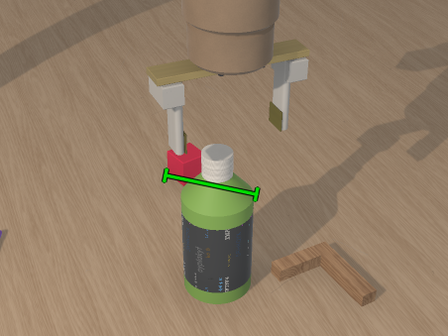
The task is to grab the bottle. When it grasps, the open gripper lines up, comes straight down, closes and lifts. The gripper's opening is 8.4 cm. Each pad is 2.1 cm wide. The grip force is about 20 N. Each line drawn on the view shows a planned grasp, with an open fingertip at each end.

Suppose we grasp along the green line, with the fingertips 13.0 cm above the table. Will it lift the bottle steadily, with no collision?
No.
